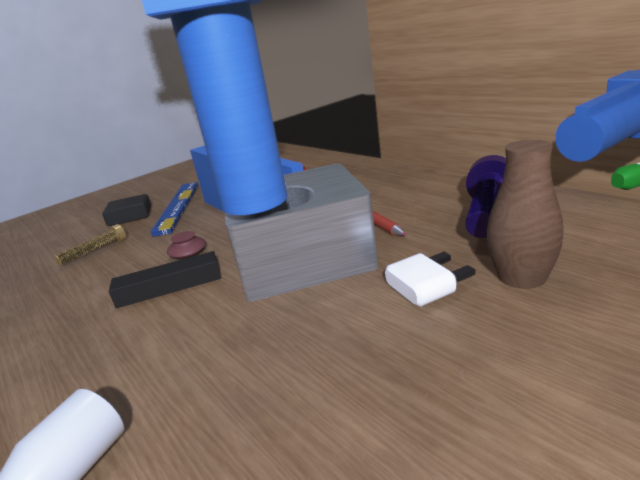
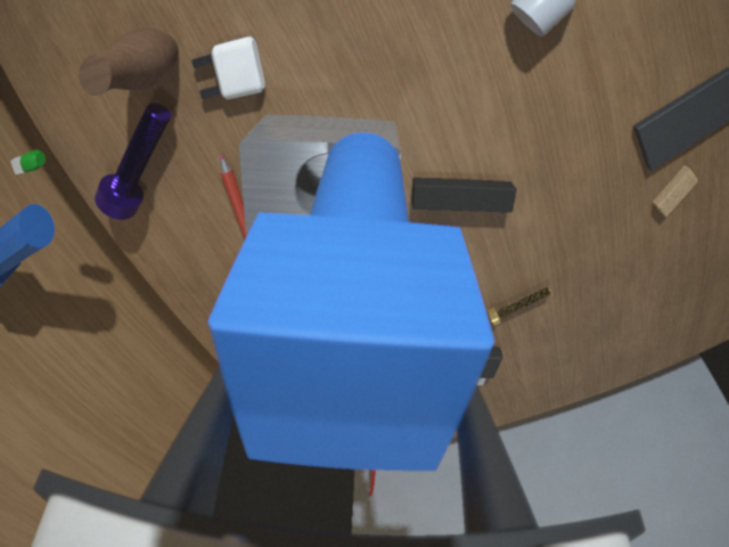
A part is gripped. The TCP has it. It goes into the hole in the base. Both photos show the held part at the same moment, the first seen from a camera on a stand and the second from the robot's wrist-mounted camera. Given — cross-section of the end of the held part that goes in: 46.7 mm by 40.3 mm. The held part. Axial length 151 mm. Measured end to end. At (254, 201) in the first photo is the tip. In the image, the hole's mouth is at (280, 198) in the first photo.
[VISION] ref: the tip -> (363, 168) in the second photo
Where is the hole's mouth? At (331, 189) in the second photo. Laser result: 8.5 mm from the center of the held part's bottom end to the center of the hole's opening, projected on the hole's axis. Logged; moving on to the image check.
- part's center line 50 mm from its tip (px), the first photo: (235, 118)
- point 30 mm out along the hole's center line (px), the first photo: (271, 153)
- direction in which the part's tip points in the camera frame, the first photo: [0.15, 0.89, 0.44]
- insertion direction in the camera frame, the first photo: [0.15, 0.89, 0.44]
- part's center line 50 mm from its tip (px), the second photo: (359, 212)
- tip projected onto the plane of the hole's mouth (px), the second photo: (363, 162)
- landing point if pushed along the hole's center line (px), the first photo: (257, 213)
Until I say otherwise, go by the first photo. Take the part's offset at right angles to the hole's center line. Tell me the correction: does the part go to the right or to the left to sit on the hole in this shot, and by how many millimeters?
To the right, 16.2 millimeters
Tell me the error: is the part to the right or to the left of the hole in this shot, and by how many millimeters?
To the left, 16.2 millimeters
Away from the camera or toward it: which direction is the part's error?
Toward the camera.
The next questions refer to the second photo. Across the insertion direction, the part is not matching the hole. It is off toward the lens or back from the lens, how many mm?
Toward the lens, 19.6 mm.
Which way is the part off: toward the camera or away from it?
Toward the camera, 19.6 mm.
